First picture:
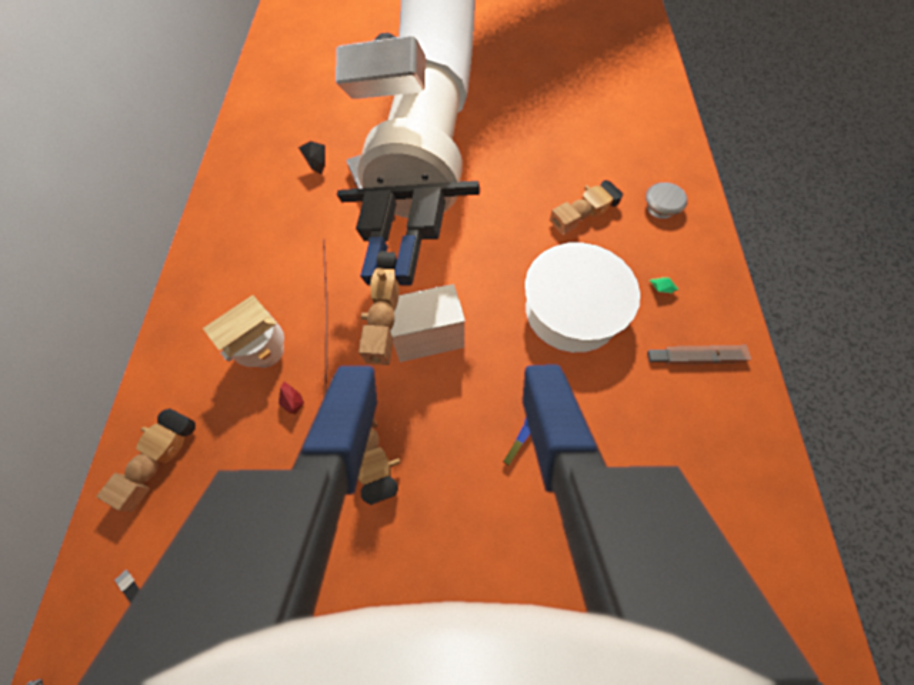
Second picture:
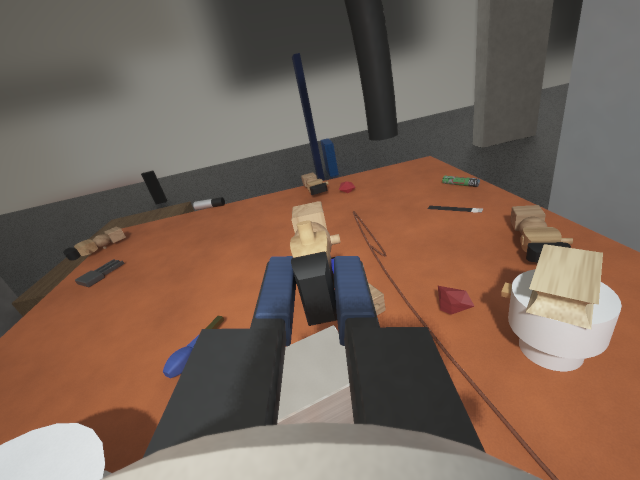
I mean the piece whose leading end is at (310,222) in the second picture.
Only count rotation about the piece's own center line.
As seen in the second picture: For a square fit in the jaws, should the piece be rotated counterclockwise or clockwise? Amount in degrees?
clockwise, 11.7°

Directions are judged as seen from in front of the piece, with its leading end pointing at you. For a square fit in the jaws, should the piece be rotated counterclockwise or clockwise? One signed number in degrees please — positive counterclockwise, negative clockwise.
11.7

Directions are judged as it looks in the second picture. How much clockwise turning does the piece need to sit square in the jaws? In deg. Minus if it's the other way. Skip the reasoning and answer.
11.7

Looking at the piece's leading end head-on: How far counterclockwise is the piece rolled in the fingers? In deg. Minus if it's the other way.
-11.7
